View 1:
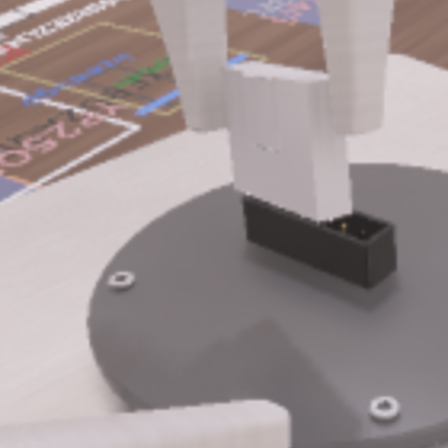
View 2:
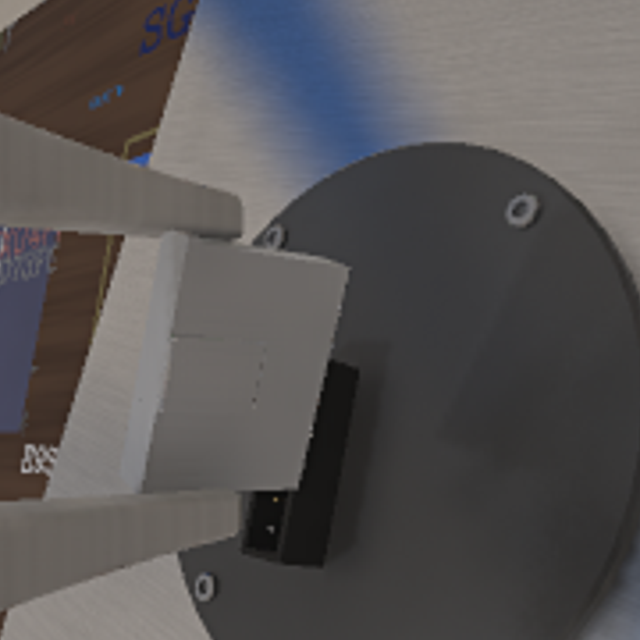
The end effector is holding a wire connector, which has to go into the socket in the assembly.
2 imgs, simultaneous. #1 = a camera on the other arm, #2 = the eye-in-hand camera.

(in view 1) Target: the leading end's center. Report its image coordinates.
x=290, y=201
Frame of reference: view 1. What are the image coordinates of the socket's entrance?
x=315, y=210
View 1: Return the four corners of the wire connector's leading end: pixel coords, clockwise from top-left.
x=234, y=190, x=265, y=183, x=352, y=213, x=318, y=222
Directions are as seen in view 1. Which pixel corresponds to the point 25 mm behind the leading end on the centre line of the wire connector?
x=279, y=92
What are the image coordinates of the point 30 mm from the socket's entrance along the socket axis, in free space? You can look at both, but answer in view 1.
x=306, y=103
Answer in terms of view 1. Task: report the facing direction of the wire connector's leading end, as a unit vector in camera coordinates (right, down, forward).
[0.08, 0.96, 0.25]
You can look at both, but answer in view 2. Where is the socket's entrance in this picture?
x=279, y=454
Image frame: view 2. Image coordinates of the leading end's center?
x=310, y=374
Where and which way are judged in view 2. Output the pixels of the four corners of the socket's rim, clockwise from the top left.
x=282, y=359, x=313, y=360, x=276, y=555, x=245, y=547
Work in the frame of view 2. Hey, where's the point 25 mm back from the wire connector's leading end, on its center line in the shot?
x=179, y=365
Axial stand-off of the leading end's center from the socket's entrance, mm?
17.8 mm
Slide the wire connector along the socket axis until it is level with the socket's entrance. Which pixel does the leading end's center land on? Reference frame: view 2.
x=375, y=396
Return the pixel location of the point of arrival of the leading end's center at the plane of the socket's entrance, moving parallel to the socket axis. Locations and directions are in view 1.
x=297, y=267
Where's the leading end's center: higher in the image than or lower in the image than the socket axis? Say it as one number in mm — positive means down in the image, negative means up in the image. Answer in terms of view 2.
-15.9
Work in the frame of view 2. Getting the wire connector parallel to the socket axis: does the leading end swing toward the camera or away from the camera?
Away
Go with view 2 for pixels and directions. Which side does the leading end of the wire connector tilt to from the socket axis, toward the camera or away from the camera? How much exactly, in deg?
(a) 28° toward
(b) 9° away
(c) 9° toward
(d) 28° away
c
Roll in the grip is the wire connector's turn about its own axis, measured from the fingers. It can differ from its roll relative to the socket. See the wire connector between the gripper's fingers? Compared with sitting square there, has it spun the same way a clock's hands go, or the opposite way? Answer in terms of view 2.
It has spun the same way as a clock's hands, by 17°.
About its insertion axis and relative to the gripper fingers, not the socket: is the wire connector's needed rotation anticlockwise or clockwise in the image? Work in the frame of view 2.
anticlockwise
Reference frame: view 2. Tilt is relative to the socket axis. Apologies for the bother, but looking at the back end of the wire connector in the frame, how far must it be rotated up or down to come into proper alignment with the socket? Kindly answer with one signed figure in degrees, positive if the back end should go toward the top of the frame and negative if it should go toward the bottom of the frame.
+11°
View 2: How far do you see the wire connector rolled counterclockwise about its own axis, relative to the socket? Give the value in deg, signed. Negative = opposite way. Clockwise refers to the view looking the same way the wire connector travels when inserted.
-17
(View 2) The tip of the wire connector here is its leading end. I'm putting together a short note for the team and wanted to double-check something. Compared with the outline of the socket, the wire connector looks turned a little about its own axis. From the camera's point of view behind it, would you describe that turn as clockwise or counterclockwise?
Clockwise
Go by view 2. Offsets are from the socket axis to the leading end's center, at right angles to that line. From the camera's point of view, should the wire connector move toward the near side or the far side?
Toward the far side.
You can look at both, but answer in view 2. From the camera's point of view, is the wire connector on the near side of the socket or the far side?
The near side.
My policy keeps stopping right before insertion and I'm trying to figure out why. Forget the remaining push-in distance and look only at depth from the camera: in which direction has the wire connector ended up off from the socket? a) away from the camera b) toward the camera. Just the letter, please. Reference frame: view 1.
b
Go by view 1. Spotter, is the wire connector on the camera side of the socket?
Yes
